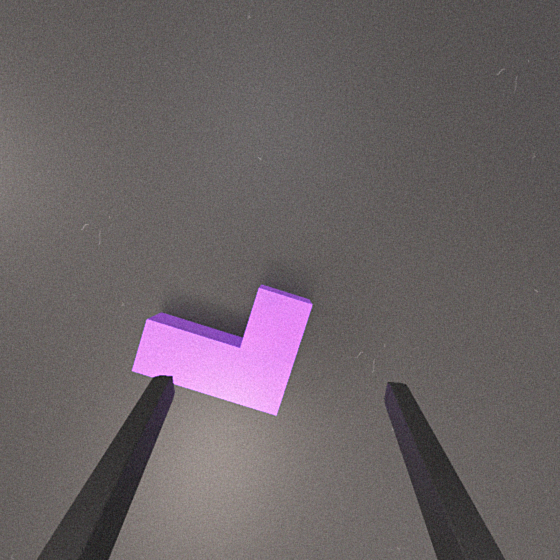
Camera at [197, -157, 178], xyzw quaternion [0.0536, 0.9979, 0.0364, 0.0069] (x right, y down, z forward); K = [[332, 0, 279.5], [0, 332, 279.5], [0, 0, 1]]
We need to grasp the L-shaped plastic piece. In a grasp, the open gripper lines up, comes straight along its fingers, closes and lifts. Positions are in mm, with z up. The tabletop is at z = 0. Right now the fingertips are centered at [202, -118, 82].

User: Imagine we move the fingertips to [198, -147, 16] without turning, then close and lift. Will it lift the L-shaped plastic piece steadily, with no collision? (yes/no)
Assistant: no

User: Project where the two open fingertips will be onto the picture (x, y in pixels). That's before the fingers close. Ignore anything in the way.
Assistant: [218, 274] and [347, 278]

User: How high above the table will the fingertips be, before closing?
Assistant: 16 mm
